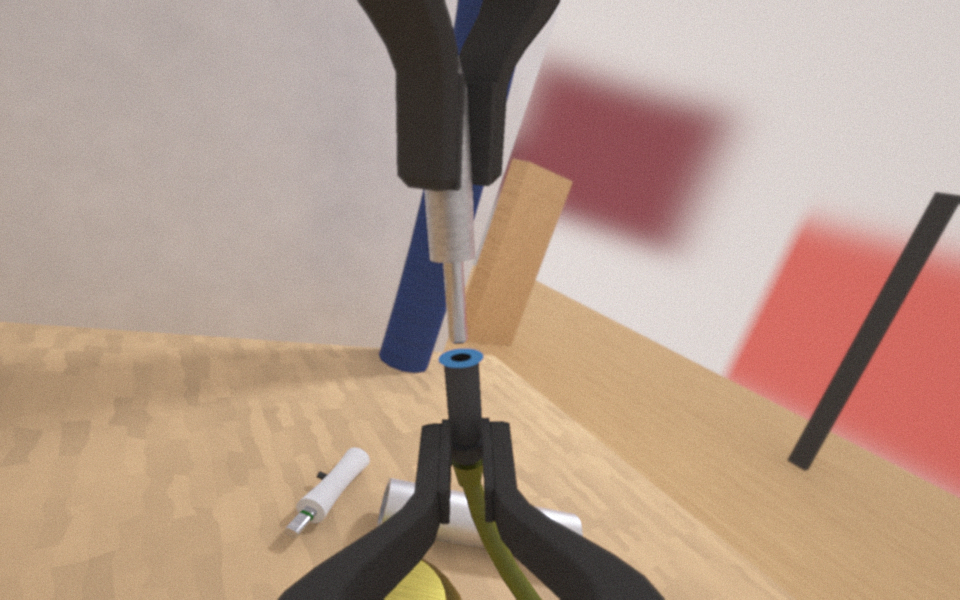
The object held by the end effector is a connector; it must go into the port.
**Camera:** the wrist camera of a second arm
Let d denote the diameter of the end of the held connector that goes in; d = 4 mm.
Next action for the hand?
It's lined up and straight, so slide it straight in.
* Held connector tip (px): [458, 341]
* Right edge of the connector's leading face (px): [465, 341]
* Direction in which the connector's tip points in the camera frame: [0.05, 0.95, 0.30]
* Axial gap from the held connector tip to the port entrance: 3.7 mm
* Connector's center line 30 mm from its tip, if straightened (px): [448, 196]
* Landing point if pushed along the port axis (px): [459, 357]
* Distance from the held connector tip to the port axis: 0.3 mm
